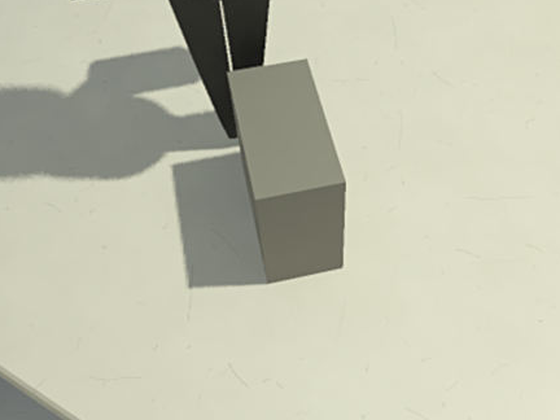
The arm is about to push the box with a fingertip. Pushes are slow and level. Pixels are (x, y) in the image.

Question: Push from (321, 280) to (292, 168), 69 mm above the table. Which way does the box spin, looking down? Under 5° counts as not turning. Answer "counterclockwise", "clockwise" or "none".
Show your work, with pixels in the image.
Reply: In the image, it goes mostly up.
The center of mass is at (287, 173). Projected to the push's height, it's at (284, 138).
The push's line passes through the center of mass.
Pushing up, through the center of mass, slides it with almost no turn.
Answer: none
